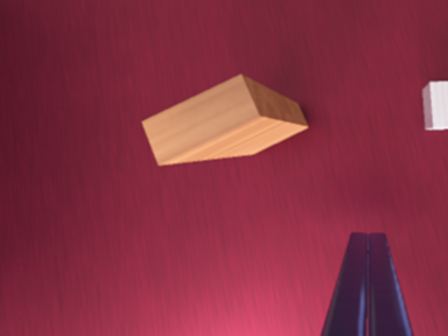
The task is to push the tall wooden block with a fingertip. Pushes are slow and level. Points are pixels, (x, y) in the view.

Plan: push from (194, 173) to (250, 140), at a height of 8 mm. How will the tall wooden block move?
It slides along with almost no turn.
